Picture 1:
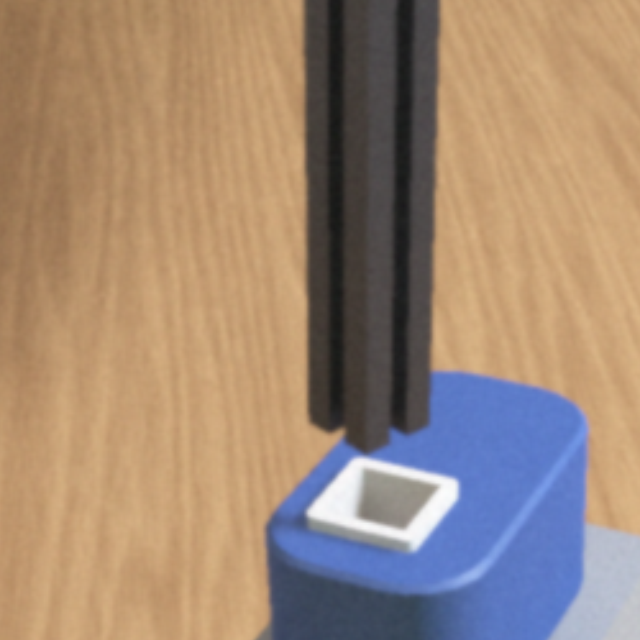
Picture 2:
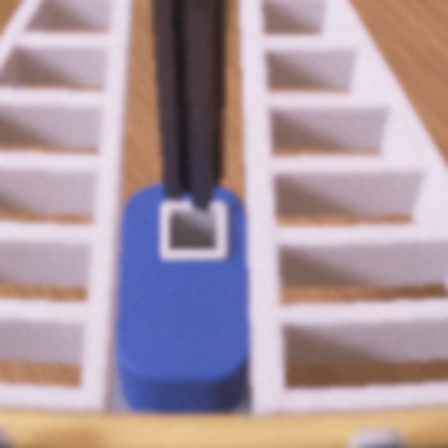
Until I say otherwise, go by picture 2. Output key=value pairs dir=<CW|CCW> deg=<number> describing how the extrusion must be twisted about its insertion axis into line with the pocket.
dir=CCW deg=21.5

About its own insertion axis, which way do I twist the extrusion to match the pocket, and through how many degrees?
Counterclockwise, through 21.5 degrees.

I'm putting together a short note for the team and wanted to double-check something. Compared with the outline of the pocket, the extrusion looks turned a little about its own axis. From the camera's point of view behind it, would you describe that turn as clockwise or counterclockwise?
Clockwise

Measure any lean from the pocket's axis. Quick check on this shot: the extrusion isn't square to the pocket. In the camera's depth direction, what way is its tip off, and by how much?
Away from the camera, 1.8°

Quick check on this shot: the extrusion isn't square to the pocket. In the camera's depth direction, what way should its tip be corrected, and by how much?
Toward the camera, 1.8°

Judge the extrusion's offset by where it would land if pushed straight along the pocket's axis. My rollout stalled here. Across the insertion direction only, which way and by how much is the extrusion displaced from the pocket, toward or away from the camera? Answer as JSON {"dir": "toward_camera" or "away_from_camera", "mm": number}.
{"dir": "away_from_camera", "mm": 3.0}

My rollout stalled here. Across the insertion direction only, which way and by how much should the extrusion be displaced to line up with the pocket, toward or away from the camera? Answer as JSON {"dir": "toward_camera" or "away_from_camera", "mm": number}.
{"dir": "toward_camera", "mm": 3.0}

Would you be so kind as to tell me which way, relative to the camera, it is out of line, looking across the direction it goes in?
Away from the camera
